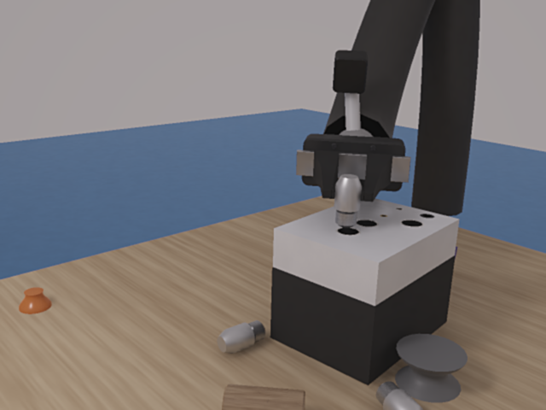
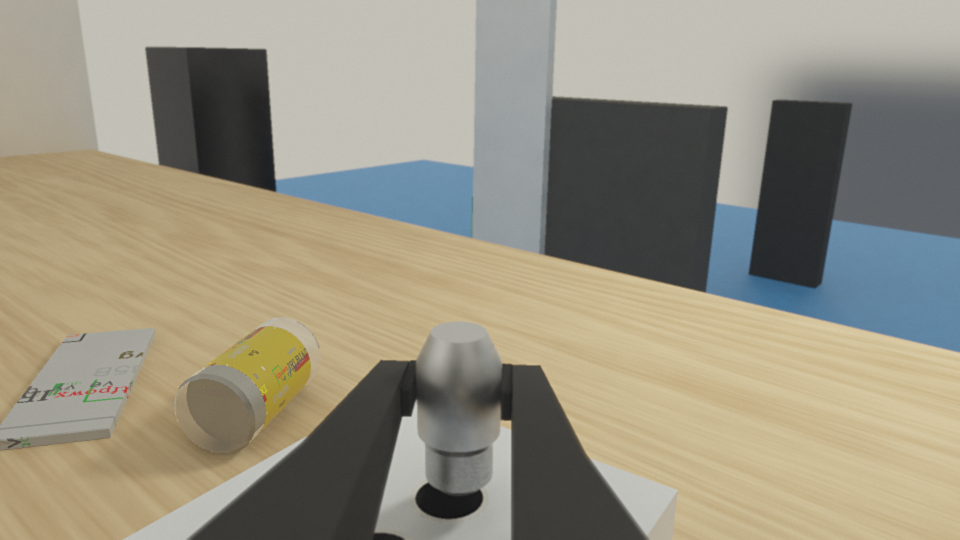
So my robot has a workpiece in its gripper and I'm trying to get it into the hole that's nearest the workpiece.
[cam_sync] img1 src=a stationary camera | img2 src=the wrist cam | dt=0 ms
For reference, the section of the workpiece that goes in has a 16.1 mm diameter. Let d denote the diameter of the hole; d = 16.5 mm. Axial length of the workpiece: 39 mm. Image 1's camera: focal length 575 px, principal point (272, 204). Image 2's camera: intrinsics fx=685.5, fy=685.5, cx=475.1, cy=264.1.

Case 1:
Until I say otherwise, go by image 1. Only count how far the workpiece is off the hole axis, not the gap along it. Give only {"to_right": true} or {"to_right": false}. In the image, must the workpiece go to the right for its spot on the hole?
{"to_right": true}
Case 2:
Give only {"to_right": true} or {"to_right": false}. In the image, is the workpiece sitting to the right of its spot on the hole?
{"to_right": false}
